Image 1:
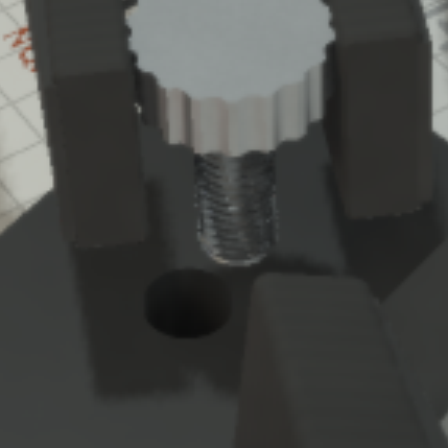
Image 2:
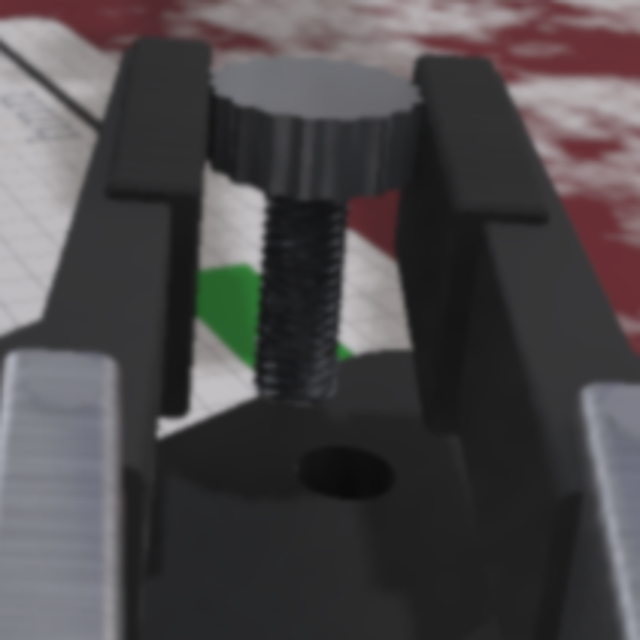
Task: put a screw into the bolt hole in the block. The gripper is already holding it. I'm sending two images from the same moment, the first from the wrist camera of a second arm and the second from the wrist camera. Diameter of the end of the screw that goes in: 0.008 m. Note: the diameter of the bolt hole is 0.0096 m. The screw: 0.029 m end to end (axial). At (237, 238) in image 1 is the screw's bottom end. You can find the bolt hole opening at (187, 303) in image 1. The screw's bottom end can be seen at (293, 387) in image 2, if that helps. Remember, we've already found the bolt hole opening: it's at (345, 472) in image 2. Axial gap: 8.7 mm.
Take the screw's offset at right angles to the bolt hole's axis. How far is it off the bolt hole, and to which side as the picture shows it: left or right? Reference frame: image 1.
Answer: 5.4 mm to the right
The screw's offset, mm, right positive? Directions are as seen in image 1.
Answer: 5.4 mm
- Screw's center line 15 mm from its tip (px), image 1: (233, 135)
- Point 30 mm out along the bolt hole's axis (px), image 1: (174, 99)
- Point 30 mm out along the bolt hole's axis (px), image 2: (369, 170)
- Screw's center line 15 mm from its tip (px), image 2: (304, 235)
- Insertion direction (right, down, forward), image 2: [-0.06, 0.98, 0.21]
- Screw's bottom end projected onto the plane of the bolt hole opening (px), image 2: (287, 472)
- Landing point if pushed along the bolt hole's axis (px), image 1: (239, 293)
